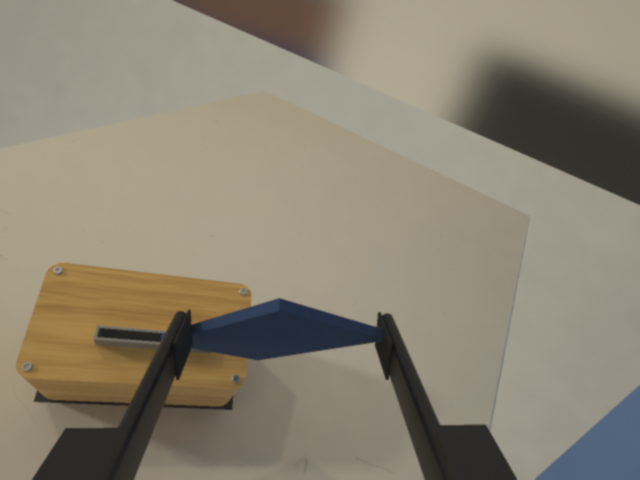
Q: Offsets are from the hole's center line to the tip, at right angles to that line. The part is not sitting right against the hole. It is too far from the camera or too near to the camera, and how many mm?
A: Too near to the camera, by 6.0 mm.

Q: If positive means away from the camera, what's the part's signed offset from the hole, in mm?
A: -6.0 mm

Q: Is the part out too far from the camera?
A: No

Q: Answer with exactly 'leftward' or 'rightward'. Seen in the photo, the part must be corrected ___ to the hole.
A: leftward

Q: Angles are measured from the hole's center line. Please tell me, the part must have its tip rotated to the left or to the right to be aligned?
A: To the right.

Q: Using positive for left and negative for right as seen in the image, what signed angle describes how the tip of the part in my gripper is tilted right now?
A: 25°

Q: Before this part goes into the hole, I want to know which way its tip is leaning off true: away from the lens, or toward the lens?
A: Away from the lens

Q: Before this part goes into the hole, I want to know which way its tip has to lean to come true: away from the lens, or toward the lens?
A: Toward the lens

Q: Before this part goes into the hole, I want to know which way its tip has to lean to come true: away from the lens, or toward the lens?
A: Toward the lens
